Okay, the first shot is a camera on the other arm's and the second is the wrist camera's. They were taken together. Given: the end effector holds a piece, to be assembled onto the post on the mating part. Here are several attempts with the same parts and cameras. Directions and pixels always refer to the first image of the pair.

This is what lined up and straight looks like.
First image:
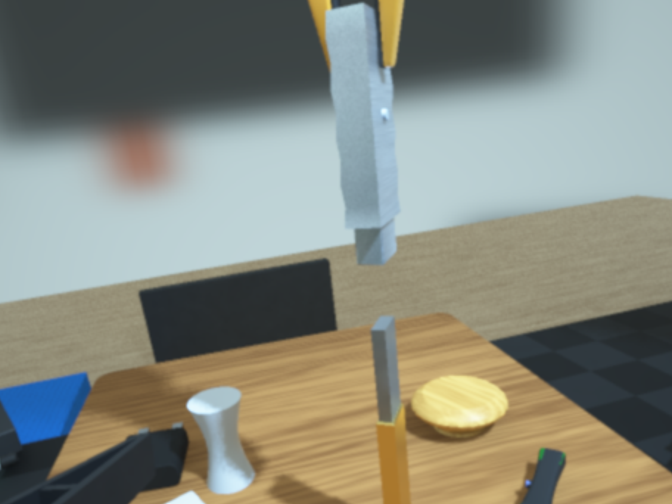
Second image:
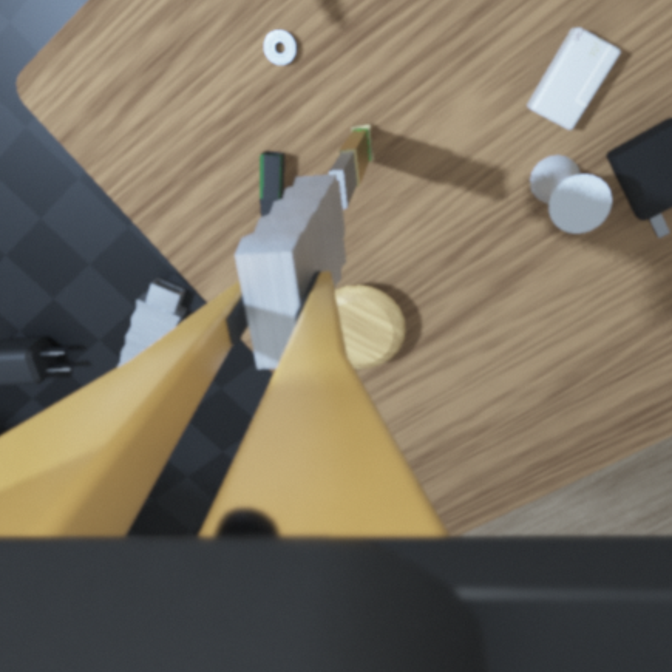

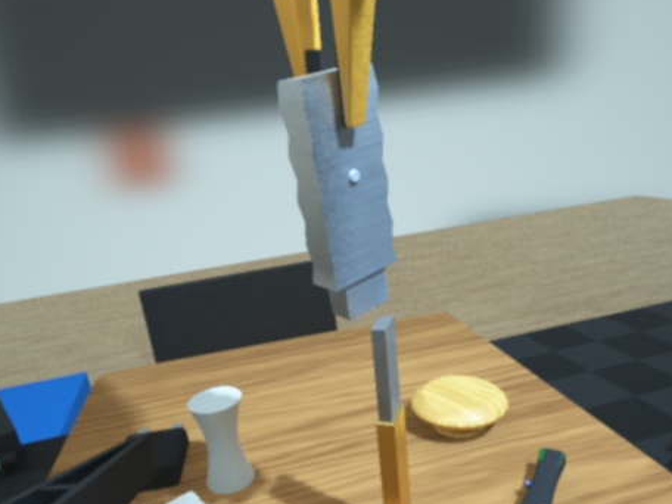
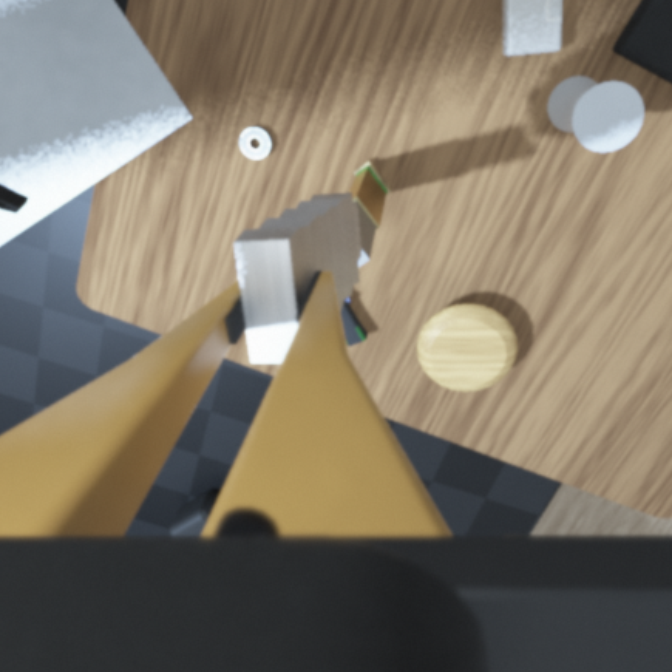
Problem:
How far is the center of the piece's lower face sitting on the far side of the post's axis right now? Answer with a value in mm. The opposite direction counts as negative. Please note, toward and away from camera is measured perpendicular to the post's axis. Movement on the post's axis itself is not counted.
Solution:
-6

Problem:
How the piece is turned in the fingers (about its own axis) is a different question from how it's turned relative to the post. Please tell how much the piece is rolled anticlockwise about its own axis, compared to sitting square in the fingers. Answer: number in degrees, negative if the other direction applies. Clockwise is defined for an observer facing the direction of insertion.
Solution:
0

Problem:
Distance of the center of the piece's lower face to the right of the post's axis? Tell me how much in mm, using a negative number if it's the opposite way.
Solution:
-7

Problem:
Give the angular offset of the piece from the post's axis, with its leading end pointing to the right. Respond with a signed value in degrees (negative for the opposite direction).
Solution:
3

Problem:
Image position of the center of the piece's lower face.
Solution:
(361, 307)

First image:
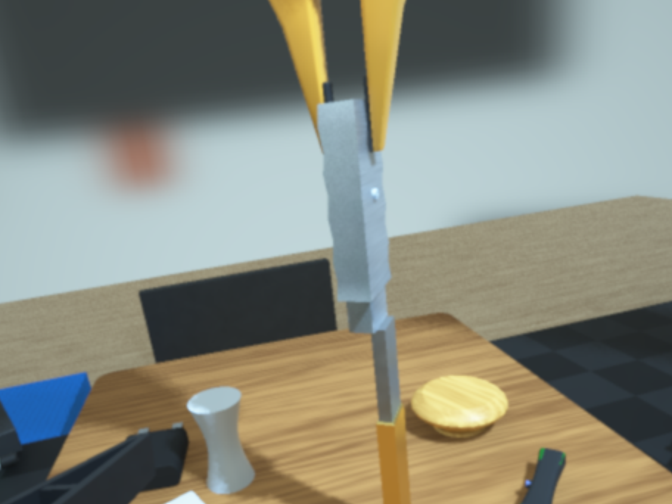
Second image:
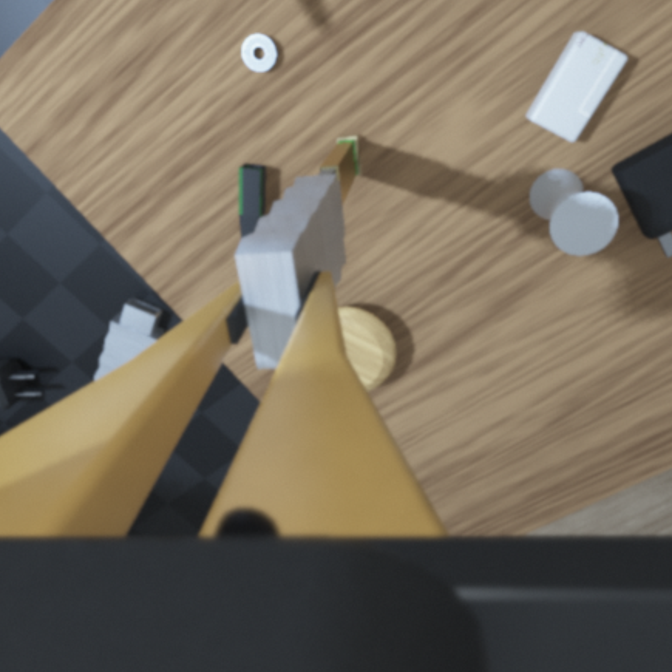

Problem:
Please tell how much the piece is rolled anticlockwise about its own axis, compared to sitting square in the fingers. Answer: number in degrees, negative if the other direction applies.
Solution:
0

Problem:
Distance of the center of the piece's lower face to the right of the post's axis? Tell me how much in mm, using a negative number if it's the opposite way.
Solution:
-5

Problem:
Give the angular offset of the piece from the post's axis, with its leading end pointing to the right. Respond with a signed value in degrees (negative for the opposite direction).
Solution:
0

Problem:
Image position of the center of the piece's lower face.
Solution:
(368, 323)
